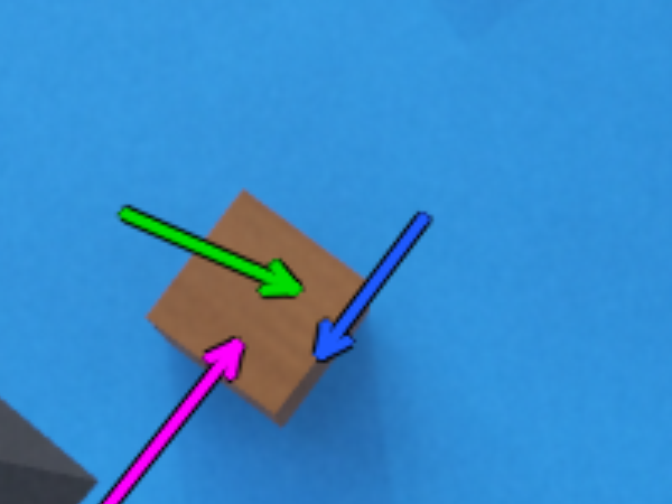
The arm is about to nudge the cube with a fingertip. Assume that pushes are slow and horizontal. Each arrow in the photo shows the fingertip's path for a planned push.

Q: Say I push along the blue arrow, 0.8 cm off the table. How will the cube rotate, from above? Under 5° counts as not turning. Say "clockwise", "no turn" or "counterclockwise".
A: clockwise

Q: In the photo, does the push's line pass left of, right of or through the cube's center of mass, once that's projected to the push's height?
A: Right of it

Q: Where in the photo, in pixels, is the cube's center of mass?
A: [263, 315]

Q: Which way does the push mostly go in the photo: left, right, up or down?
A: down

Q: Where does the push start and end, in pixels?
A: From [423, 218] to [320, 354]
